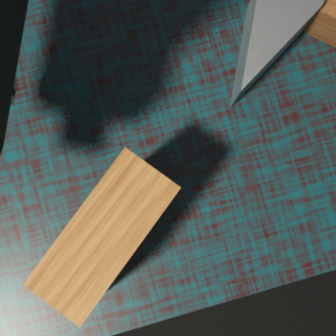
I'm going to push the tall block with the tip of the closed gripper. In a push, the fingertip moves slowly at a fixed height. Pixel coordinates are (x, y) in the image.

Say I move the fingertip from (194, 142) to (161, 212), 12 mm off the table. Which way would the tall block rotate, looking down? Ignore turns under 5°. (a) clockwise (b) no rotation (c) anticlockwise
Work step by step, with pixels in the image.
In the image, it goes mostly down.
The center of mass is at (112, 232). Projected to the push's height, it's at (116, 231).
The push's line passes right of the center of mass.
Pushing down, right of the center of mass, turns it clockwise.
Answer: a
